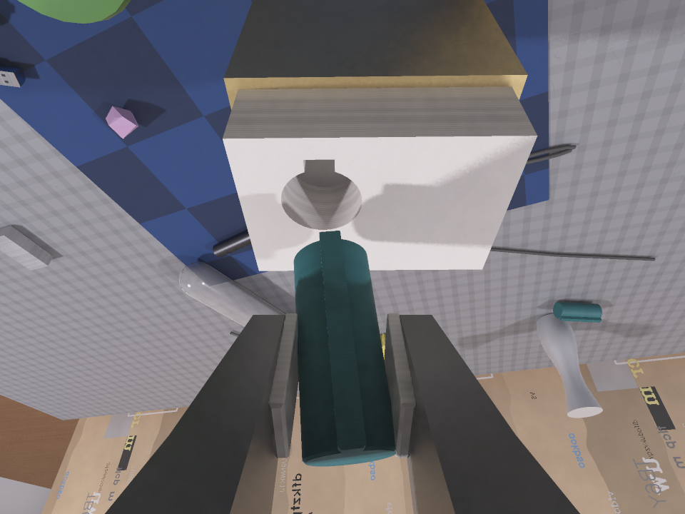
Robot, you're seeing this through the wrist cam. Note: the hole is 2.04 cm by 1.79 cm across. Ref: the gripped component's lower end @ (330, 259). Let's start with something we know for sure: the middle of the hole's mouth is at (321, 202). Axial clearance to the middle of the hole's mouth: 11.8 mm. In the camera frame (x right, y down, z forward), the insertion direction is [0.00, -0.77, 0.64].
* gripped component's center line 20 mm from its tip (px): (339, 348)
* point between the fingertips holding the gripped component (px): (342, 337)
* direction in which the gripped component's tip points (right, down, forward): [-0.10, -0.83, 0.55]
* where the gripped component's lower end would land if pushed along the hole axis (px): (331, 219)
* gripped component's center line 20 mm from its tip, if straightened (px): (328, 344)

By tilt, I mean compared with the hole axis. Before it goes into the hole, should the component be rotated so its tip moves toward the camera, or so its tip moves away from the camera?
It should be rotated so its tip moves away from the camera.

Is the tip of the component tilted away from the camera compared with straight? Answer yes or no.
no

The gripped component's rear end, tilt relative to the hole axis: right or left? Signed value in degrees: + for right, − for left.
+6.1

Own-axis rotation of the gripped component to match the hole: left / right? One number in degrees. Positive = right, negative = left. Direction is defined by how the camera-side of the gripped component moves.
-0.6

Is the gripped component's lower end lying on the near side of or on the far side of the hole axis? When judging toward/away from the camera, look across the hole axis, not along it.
far side

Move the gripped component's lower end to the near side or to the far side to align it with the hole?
near side
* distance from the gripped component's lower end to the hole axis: 5.9 mm
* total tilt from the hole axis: 8.4°
